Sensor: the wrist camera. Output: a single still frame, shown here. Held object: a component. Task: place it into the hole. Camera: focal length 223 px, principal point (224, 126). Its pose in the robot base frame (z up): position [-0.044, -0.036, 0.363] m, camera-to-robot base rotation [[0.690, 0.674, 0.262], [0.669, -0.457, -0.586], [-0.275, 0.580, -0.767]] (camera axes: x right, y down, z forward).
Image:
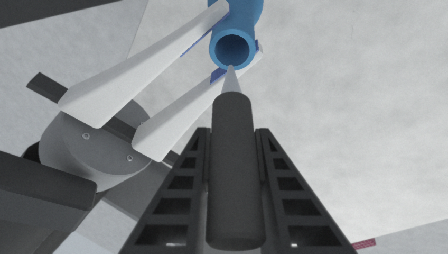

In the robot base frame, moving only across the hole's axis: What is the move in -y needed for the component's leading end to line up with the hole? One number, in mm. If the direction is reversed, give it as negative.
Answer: -3.8
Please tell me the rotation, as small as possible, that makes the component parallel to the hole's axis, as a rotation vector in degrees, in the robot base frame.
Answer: [2, -3, -1]
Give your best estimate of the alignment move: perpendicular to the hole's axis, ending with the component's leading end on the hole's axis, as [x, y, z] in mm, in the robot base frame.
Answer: [-2.9, 3.8, 0.9]
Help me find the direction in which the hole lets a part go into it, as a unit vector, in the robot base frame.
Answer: [-0.29, 0.00, -0.96]
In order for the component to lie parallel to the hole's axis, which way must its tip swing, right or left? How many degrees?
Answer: right, 3°
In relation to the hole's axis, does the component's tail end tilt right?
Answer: yes
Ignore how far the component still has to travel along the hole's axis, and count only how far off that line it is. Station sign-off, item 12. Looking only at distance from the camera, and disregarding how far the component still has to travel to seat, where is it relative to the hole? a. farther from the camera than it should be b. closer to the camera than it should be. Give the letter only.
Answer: a
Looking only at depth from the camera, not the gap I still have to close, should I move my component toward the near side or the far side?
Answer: Toward the near side.
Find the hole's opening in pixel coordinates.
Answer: (232, 51)
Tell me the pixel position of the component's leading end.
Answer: (230, 66)
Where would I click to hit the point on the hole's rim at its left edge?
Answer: (214, 50)
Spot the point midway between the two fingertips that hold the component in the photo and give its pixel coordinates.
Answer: (232, 136)
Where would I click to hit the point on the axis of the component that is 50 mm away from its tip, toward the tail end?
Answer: (233, 155)
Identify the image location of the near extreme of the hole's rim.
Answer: (233, 34)
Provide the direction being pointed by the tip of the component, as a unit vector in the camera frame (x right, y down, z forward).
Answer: [0.00, -0.76, 0.65]
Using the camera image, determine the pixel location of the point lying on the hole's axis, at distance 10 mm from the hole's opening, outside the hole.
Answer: (231, 63)
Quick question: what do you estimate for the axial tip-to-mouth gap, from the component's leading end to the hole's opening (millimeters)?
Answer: 5.2 mm
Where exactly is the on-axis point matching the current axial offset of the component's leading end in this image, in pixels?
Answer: (231, 57)
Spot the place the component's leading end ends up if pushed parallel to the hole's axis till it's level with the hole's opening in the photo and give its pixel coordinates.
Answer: (231, 60)
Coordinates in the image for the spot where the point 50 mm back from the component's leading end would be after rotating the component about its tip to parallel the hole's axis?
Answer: (224, 155)
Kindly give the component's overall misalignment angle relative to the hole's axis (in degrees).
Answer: 3°
